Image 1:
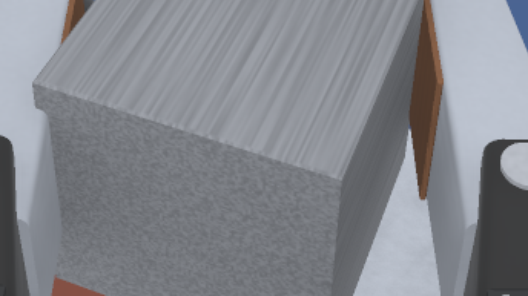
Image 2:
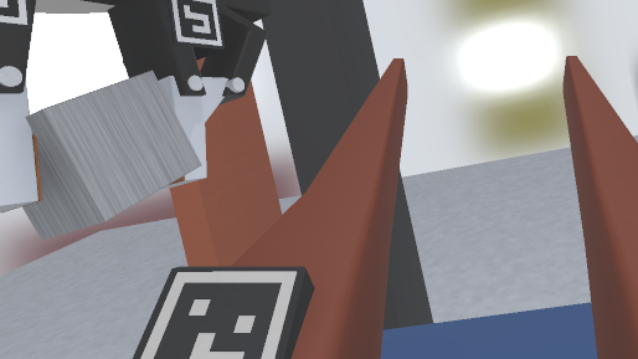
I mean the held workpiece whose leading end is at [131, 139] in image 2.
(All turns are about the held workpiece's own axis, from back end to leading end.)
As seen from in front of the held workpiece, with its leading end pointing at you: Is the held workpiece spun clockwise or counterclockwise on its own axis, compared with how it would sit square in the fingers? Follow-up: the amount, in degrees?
Counterclockwise, 21°

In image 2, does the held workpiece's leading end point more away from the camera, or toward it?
Toward

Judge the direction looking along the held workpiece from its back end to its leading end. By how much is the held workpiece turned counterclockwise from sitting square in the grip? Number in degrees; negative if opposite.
-21

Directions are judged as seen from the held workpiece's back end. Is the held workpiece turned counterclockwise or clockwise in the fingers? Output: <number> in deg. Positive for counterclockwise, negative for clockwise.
-21

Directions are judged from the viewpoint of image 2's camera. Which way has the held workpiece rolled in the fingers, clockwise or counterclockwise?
Counterclockwise
